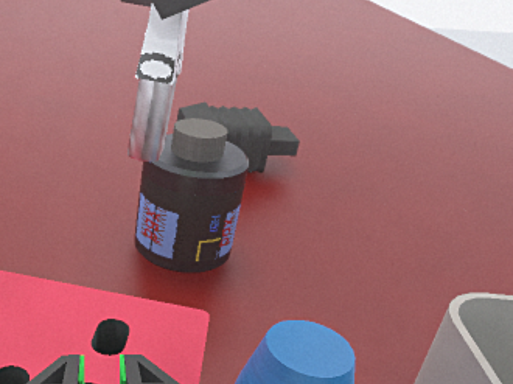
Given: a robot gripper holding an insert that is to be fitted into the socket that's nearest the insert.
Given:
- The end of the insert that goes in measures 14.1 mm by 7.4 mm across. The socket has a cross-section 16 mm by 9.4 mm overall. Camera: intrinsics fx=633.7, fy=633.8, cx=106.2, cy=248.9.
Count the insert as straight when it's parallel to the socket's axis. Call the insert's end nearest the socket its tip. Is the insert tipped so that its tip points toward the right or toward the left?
Its tip points toward the left.

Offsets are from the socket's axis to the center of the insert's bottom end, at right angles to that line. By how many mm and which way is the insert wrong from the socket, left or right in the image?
4 mm right

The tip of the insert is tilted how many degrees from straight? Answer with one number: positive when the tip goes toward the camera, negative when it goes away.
+6°

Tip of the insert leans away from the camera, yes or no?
No
